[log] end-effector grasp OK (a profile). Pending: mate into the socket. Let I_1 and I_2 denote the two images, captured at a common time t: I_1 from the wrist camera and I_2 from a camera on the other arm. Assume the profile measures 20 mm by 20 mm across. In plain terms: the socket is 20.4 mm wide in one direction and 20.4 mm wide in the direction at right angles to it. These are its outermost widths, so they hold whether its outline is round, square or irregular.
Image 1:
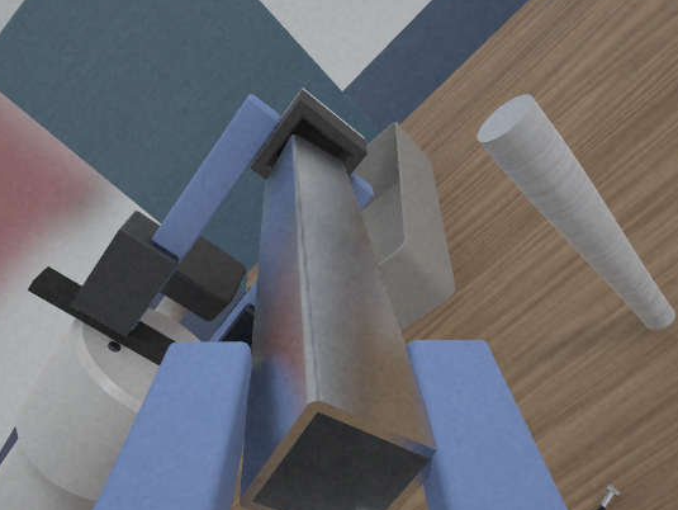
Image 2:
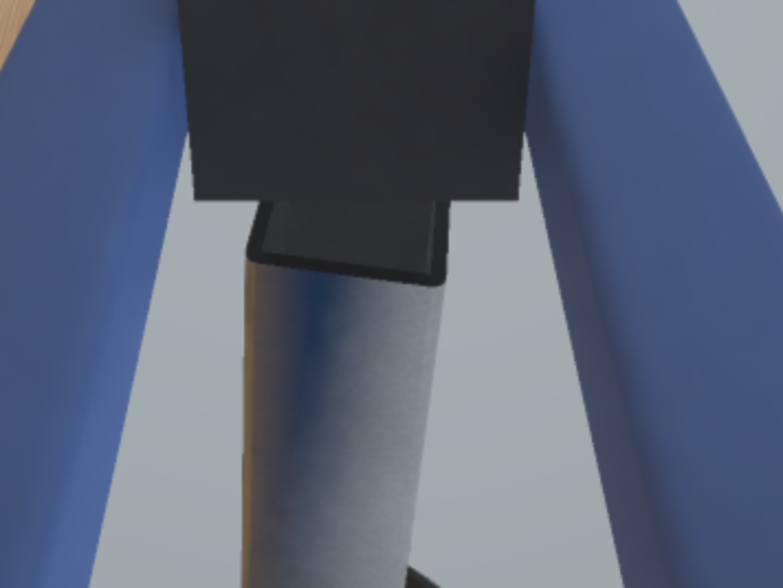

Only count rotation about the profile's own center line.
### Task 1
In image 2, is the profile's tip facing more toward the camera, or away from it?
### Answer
toward
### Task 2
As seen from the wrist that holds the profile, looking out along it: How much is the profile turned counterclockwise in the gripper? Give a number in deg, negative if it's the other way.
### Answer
-31
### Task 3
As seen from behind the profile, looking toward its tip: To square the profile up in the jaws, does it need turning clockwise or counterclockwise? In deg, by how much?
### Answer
counterclockwise, 31 degrees
